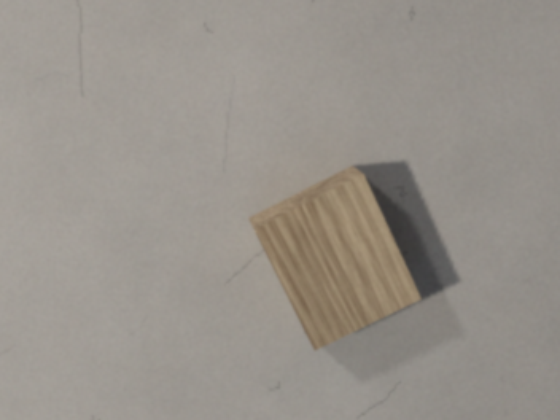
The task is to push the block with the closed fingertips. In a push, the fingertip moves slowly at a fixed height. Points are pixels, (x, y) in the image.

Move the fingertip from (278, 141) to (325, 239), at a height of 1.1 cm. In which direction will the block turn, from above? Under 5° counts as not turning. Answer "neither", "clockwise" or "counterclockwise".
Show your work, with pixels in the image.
In the image, it goes mostly down.
The center of mass is at (333, 257).
The push's line passes through the center of mass.
Pushing down, through the center of mass, slides it with almost no turn.
Answer: neither
